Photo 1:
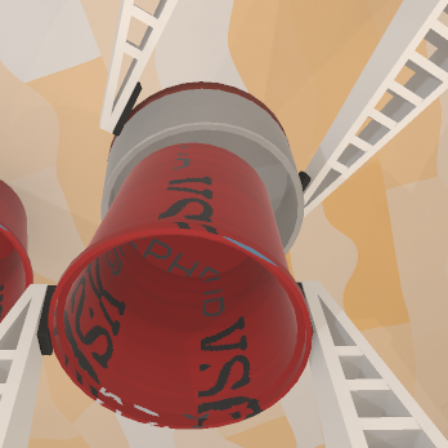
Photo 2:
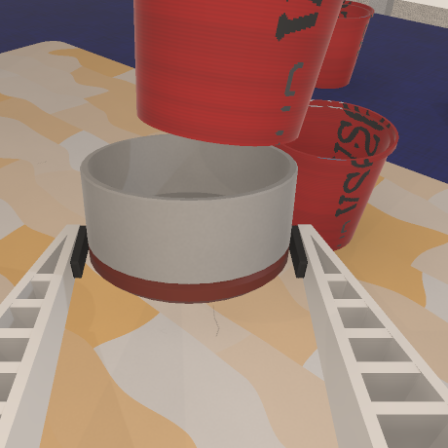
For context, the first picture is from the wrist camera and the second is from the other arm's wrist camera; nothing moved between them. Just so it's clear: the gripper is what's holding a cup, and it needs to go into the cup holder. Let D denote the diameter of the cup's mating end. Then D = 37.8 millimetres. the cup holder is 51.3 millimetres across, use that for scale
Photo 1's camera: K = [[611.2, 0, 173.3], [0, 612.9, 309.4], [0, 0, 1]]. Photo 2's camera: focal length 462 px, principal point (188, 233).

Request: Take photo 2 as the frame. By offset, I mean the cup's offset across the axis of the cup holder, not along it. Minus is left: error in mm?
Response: 6.9 mm

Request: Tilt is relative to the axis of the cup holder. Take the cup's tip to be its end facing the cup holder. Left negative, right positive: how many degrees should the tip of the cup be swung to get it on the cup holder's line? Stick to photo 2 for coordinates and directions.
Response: 7°

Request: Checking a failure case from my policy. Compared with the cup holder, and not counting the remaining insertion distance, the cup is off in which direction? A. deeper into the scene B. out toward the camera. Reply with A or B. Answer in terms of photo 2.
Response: B
